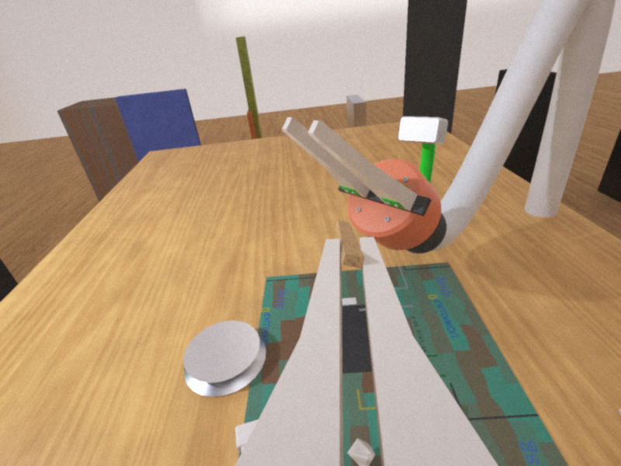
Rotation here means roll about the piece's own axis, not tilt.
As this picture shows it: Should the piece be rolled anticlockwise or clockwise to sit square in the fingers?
anticlockwise
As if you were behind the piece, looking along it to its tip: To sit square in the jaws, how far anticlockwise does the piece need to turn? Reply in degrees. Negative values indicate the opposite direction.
+18
